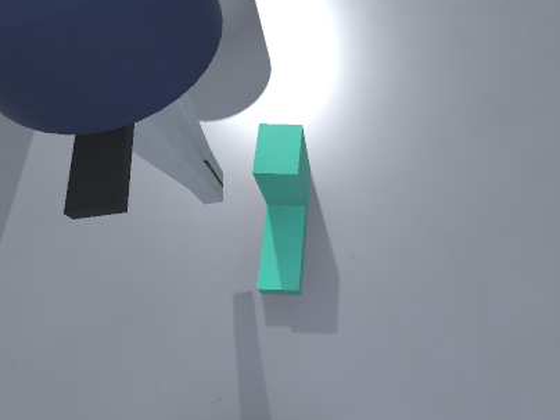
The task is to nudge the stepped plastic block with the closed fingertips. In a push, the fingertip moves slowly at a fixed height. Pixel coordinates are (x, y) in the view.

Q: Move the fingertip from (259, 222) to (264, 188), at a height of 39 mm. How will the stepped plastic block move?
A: It slides, and turns clockwise by about 15° (seen from above).
